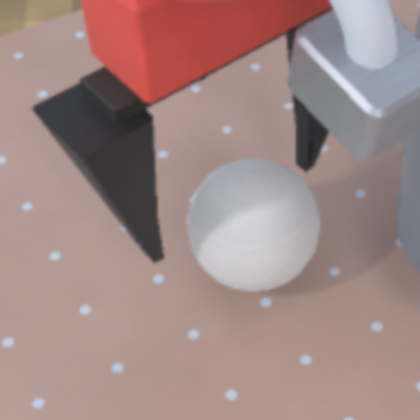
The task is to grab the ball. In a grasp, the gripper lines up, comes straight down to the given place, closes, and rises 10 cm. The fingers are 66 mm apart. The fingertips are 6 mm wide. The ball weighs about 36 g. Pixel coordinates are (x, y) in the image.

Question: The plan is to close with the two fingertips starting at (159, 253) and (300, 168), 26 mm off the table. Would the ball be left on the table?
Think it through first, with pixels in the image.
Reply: Way in: clear.
The fingers overlap it by 21 mm from their tips.
Width at the pads: 45 mm
Once gripped, the pads press on it about 20° from head-on.
Weight: about 36 g
Center of mass: (253, 225), 10 mm horizontally from the middle of where it's gripped
The pads can hold that.
Answer: No.
